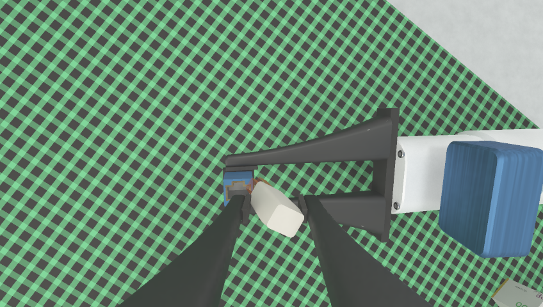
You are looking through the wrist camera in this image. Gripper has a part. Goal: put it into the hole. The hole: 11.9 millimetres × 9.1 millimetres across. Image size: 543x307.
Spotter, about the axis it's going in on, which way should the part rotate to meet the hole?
Counterclockwise
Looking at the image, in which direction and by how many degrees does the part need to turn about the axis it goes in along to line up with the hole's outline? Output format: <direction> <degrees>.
counterclockwise 32
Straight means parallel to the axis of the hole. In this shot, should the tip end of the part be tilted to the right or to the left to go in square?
It should be tilted to the right.
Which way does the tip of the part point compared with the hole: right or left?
Left
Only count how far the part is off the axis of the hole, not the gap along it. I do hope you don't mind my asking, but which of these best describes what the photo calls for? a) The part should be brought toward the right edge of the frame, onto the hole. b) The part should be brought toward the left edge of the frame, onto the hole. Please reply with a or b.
b
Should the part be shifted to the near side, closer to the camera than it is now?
No
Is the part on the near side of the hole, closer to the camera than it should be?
Yes
